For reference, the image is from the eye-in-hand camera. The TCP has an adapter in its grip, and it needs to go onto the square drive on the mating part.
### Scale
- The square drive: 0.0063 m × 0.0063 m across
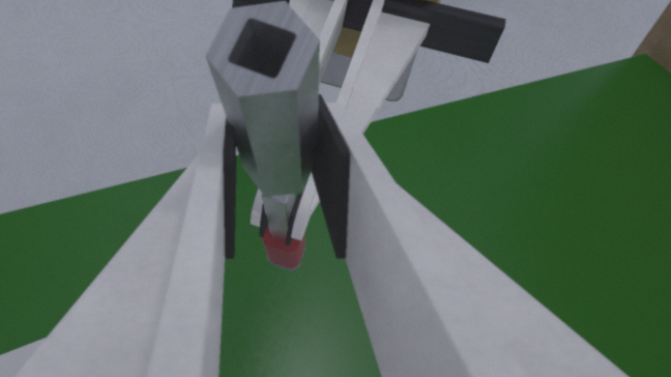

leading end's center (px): (280, 164)
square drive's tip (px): (277, 187)
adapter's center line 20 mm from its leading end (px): (274, 128)
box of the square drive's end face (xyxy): [262, 173, 291, 201]
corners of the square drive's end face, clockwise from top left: (270, 173), (291, 179), (284, 201), (262, 194)
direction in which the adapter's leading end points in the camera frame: [0.13, 0.35, 0.93]
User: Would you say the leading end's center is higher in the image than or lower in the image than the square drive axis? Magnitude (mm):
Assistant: lower, 3.2 mm
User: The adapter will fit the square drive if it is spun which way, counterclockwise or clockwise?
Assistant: counterclockwise
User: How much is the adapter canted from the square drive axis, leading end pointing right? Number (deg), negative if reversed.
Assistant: +1
